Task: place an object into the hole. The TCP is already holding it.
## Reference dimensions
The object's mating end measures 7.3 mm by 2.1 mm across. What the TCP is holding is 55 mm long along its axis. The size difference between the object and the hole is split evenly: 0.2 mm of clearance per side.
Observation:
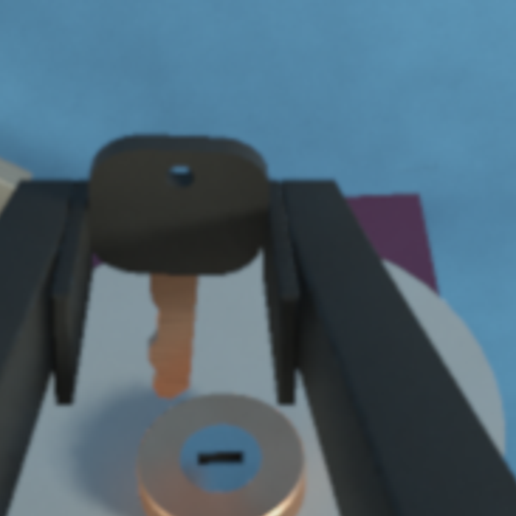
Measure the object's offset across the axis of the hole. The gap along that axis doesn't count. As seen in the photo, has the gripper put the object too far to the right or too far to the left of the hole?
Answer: It has put it too far to the left.
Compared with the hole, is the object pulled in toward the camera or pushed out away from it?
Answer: Pushed out
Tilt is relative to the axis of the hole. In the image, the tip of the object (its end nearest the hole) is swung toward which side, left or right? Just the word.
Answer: left
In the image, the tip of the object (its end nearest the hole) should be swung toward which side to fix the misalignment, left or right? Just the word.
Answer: right
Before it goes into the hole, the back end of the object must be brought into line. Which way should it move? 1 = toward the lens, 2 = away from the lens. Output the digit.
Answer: 2
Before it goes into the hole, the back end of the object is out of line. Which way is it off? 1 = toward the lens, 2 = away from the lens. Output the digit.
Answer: 1
